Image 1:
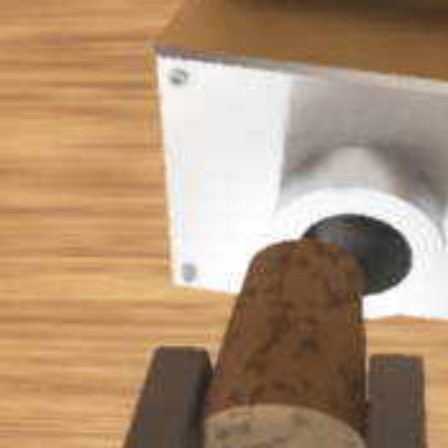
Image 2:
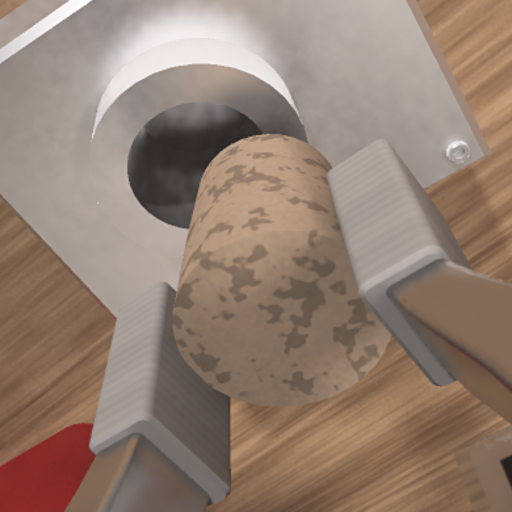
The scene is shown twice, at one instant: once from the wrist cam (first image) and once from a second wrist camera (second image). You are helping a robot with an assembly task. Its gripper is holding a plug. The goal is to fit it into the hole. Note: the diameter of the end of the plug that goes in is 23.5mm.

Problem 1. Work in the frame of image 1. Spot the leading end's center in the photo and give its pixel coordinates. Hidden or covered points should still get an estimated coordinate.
(304, 277)

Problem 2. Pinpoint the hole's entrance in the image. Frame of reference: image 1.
(354, 257)

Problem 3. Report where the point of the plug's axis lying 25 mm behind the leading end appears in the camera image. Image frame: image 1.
(285, 415)

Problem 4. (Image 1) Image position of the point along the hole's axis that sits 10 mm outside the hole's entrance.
(349, 297)

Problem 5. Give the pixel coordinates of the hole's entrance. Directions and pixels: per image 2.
(199, 168)

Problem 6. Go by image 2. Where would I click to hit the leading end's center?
(268, 199)

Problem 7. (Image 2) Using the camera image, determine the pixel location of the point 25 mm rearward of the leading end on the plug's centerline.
(279, 299)

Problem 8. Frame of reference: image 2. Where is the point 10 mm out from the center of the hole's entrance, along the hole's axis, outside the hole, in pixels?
(202, 200)

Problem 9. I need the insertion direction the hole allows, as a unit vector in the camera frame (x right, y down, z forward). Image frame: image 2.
[-0.04, -0.49, 0.87]

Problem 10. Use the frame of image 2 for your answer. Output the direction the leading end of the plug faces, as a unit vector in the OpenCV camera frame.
[0.04, -0.46, 0.89]

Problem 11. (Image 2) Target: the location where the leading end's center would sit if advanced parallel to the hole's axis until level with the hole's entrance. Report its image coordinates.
(259, 165)

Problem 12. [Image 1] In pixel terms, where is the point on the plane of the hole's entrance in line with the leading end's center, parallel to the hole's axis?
(313, 233)

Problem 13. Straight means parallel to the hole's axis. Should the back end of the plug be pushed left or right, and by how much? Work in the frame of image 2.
Right, 4.2°

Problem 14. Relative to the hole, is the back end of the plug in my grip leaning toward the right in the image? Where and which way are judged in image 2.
No

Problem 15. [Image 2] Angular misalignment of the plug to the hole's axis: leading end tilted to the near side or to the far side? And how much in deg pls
Far side, 3.0°

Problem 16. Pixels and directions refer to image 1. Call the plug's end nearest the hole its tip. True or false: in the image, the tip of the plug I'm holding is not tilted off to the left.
False

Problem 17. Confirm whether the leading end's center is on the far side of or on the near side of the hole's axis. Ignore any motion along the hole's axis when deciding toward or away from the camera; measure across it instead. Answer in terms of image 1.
Near side

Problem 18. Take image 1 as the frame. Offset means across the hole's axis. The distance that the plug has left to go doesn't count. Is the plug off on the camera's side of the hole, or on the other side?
the camera's side

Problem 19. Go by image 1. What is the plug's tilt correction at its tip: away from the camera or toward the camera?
The tip needs 4.3° away from the camera.

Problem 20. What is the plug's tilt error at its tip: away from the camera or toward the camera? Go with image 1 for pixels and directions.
The tip is off by 4.3° toward the camera.
